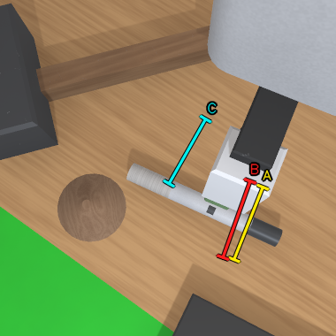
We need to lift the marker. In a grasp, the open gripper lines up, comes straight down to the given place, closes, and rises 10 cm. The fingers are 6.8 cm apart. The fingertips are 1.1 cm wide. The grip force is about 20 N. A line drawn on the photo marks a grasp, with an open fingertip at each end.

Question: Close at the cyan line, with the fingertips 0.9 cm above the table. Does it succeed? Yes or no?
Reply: No
